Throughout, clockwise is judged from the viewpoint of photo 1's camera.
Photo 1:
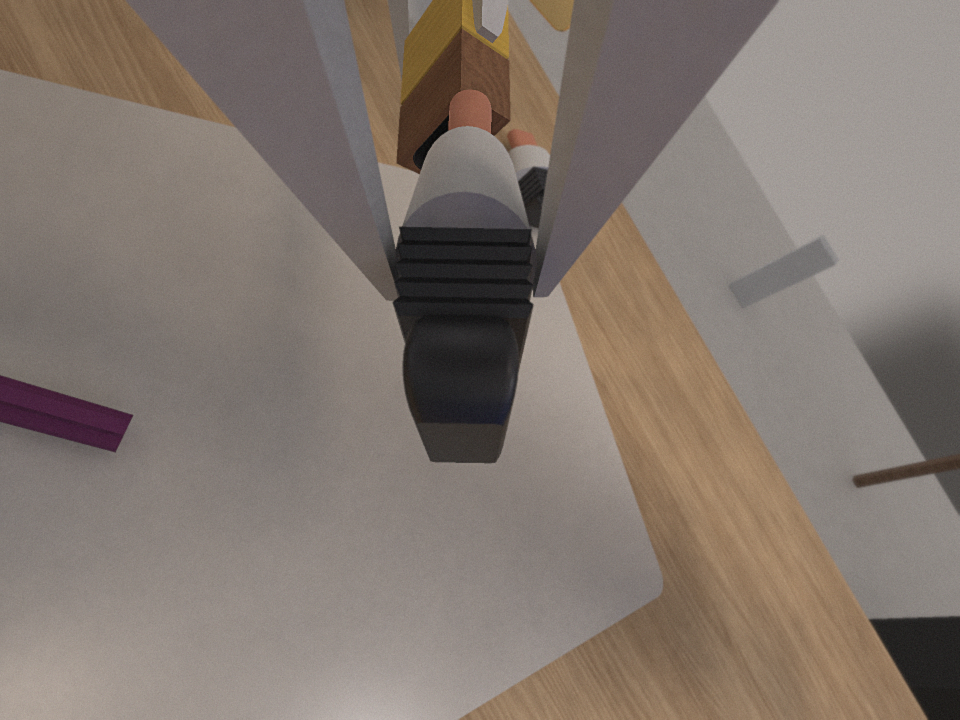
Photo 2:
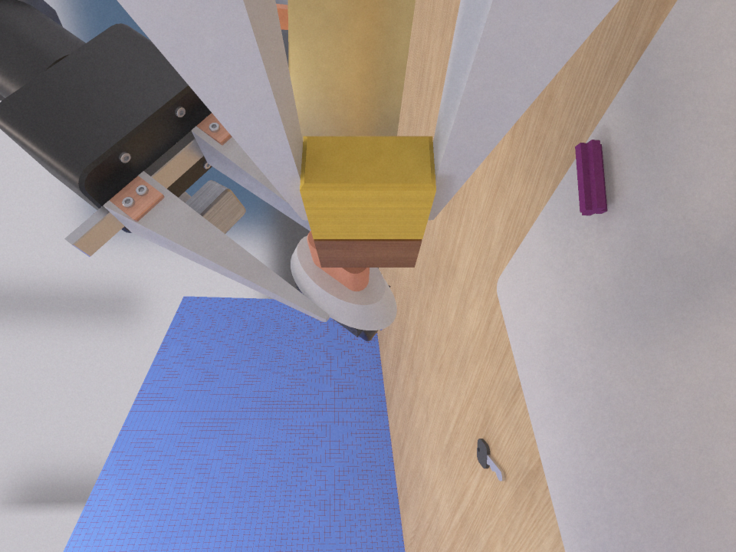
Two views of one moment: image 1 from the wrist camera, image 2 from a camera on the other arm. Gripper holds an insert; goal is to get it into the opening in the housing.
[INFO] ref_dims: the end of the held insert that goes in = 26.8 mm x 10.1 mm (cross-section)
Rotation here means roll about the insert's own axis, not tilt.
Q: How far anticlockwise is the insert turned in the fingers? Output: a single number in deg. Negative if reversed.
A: 0
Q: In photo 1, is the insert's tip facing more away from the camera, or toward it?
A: Away
